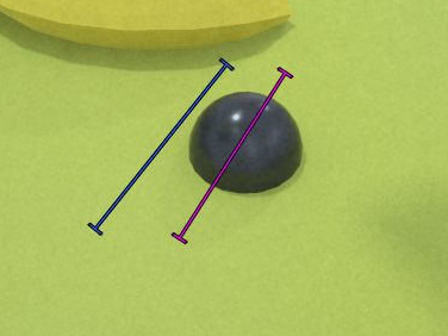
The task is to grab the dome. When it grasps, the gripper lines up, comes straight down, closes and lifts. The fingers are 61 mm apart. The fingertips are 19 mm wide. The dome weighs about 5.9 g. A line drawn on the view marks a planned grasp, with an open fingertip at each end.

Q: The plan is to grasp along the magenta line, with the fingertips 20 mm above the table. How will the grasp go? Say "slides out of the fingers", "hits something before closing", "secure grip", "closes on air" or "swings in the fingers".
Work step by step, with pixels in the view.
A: Open fingertips: (179, 238) and (285, 72)
Way in: clear.
Between the pads: nothing. They close 3 mm short of it.
Answer: closes on air
